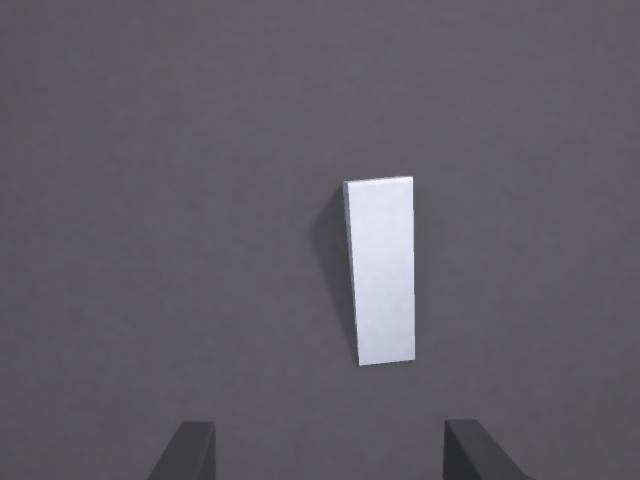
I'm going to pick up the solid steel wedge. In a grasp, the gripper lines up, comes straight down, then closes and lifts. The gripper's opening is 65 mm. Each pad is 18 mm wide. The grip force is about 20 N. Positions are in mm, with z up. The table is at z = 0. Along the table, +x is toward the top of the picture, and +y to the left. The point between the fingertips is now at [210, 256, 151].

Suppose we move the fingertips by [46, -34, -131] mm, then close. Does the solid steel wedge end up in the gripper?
Yes.
